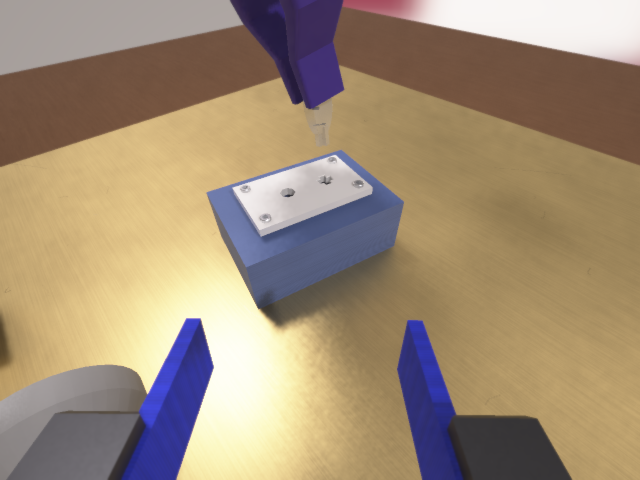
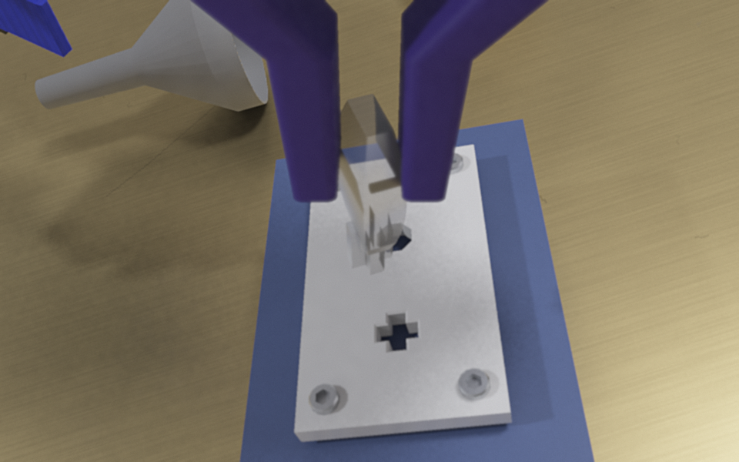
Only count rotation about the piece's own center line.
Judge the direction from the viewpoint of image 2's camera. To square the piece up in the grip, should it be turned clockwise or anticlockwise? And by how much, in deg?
20 degrees clockwise
